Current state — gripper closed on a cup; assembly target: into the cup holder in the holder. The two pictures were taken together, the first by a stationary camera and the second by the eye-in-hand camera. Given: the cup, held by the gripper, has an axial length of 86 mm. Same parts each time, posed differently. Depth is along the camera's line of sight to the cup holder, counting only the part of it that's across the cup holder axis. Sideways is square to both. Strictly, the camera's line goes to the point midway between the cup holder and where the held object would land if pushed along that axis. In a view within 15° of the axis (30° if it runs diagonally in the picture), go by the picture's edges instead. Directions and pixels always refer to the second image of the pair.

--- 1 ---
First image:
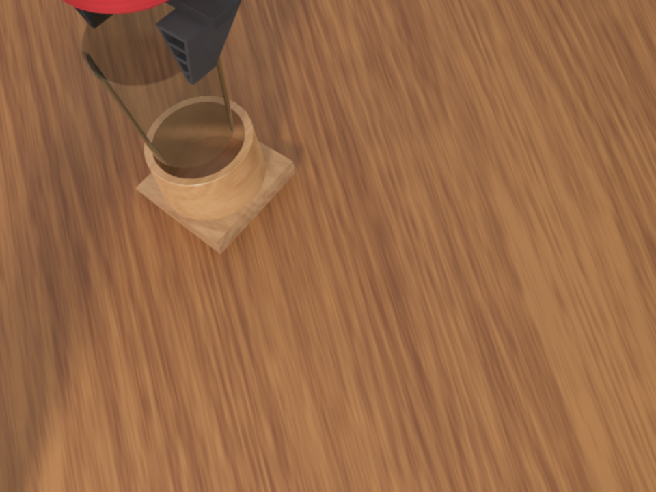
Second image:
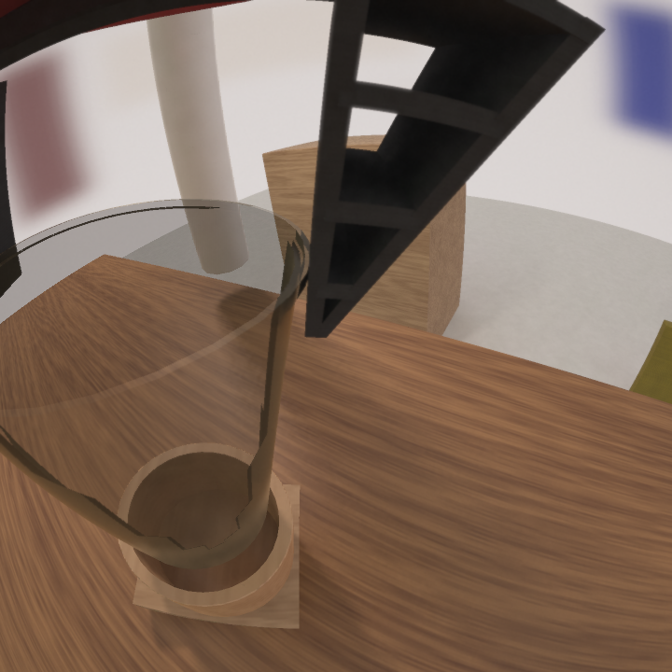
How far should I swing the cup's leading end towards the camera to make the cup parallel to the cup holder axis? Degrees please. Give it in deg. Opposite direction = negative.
-0.1
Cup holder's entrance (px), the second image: x=200, y=516
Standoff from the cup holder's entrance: 10.4 mm

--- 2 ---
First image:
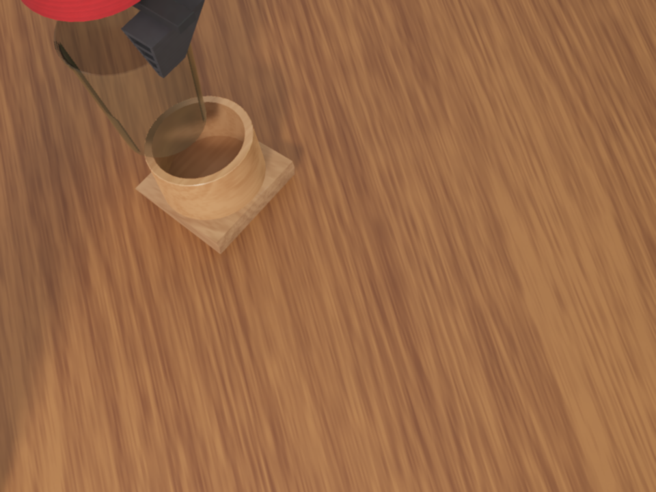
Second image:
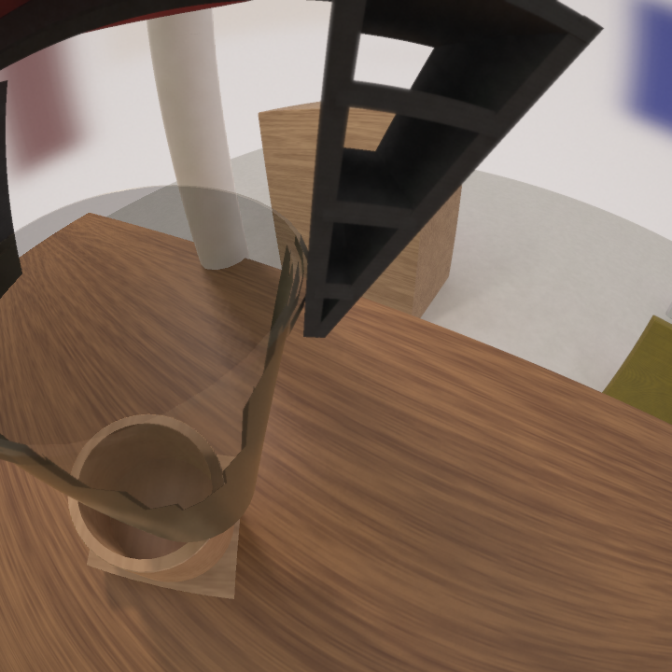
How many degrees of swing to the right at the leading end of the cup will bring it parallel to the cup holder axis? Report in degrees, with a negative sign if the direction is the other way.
-0.2
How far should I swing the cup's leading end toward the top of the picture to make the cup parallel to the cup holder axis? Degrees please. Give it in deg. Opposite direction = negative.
0.0
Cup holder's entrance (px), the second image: x=140, y=486
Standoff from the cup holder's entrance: 9.2 mm

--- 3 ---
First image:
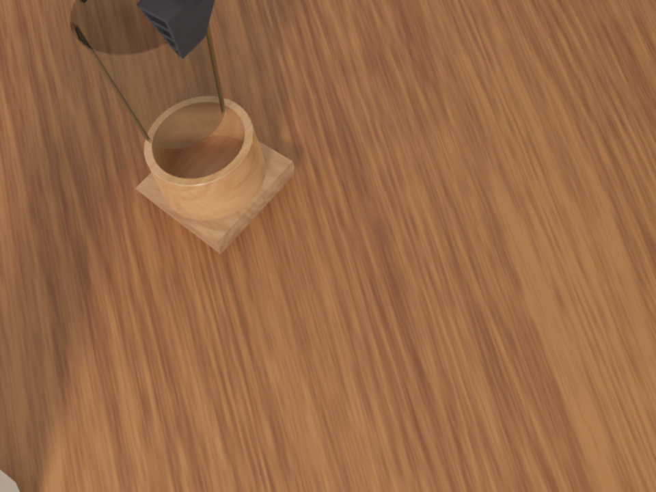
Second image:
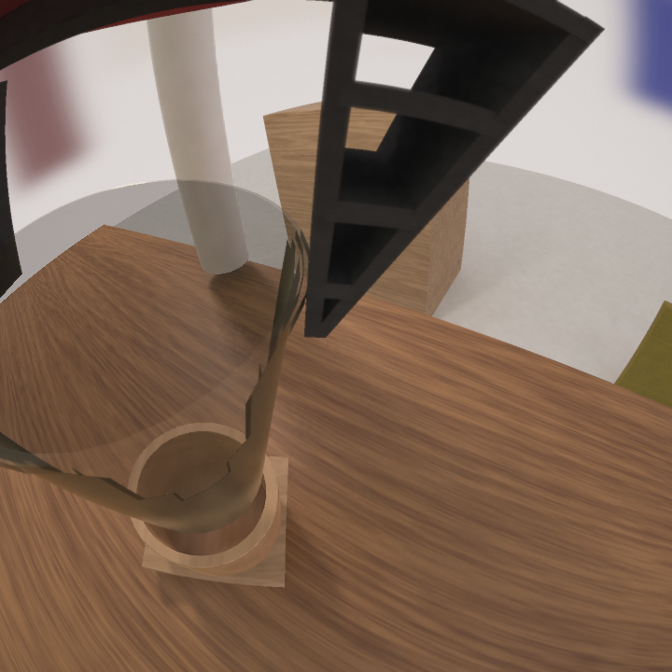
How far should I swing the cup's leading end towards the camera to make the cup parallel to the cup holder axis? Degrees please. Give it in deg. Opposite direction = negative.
2.9
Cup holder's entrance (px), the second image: x=198, y=489
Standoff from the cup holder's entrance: 23.7 mm

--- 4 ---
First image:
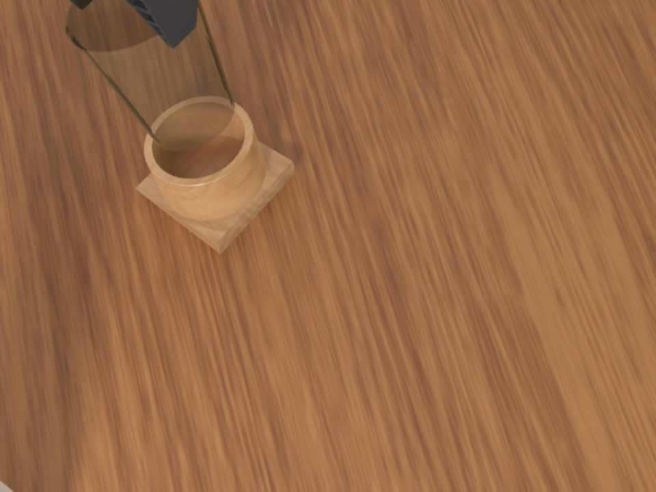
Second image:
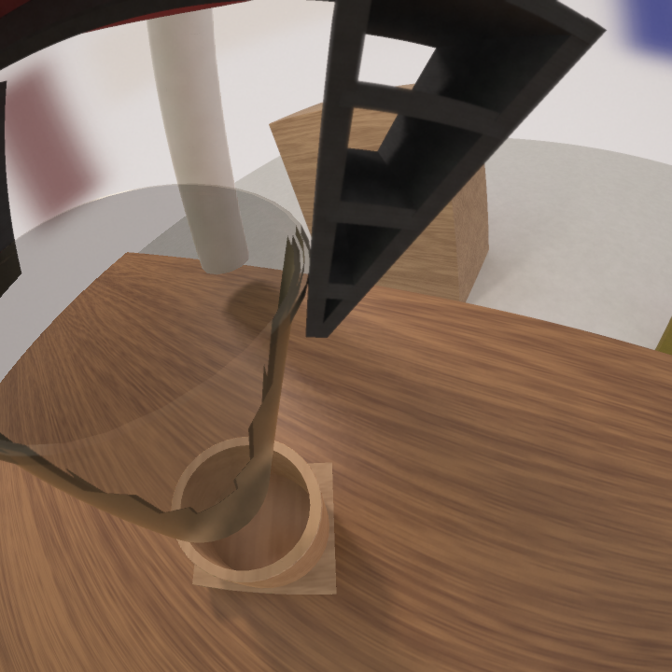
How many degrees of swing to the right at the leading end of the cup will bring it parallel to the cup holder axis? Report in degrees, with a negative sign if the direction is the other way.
9.4
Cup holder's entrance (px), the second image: x=241, y=504
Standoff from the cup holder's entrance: 29.4 mm
